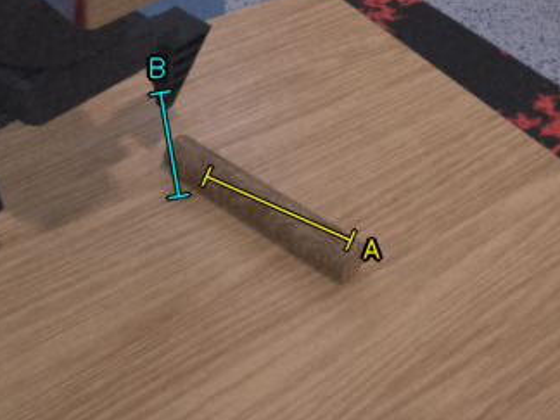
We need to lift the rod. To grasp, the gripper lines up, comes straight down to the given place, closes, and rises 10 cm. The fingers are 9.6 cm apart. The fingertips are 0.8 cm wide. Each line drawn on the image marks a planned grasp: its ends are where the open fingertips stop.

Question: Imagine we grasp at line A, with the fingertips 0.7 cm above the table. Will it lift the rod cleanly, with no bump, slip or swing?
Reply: No
